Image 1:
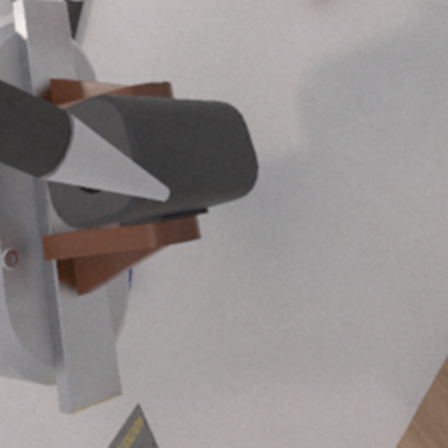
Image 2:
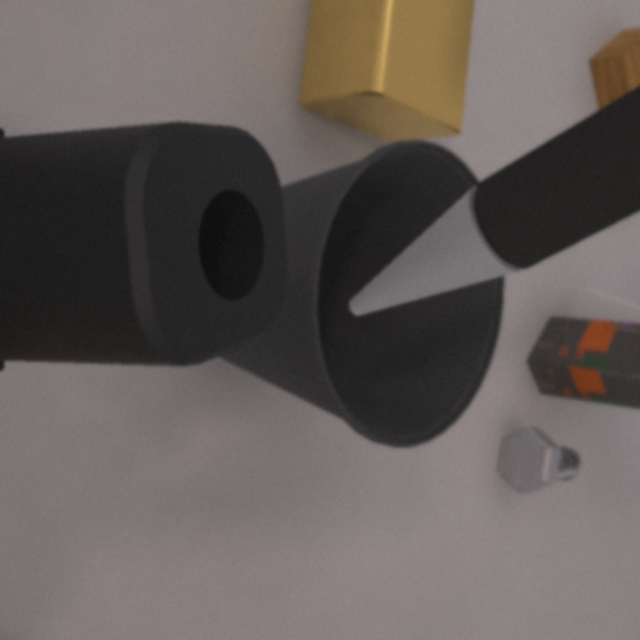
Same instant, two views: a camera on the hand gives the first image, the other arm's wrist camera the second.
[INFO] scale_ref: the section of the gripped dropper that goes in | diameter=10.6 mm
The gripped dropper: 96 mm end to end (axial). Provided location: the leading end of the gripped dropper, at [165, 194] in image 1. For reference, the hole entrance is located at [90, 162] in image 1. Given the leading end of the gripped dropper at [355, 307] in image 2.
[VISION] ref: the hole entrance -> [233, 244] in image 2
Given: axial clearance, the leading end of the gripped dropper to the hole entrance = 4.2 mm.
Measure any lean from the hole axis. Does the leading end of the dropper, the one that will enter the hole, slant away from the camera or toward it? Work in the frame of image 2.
away

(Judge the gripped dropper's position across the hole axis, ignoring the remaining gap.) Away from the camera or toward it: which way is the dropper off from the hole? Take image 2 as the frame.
away

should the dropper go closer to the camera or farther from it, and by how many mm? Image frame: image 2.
closer to the camera, 19.6 mm

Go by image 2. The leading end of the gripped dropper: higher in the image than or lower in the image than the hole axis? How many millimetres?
lower, 7.1 mm

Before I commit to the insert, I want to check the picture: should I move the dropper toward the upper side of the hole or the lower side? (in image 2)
Move it toward the upper side in the picture.

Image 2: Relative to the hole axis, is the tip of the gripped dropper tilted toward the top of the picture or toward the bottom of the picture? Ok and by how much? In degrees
down, 24°

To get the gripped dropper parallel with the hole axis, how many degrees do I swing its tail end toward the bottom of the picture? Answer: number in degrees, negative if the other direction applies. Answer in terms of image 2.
+24
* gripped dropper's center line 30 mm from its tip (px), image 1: [13, 126]
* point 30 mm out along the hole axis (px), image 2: [523, 237]
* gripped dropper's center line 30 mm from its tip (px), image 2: [556, 195]
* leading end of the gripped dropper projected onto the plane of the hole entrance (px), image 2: [325, 307]
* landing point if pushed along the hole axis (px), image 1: [179, 192]
